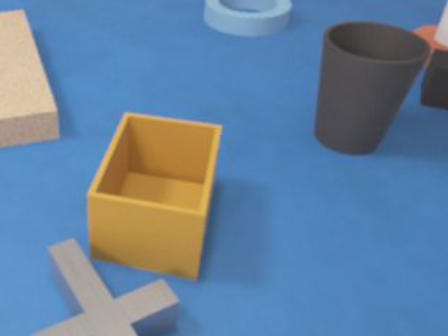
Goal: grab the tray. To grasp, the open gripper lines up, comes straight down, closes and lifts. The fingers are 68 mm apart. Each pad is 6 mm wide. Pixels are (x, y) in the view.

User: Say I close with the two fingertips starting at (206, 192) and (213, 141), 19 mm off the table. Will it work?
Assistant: No
